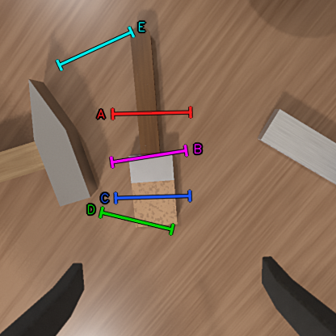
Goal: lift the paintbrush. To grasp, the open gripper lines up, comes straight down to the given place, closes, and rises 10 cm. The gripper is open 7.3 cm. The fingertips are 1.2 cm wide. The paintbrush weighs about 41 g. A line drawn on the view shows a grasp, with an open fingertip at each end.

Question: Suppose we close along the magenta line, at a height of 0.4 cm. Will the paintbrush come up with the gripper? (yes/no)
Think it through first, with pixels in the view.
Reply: Open fingertips: (112, 162) and (185, 150)
Way in: clear.
The fingers overlap it by 0.9 cm from their tips.
Width at the pads: 4.1 cm
Once gripped, the pads press on it head-on.
Weight: about 41 g
Center of mass: (150, 149), 0.7 cm horizontally from the middle of where it's gripped
The pads can hold that.
Answer: yes
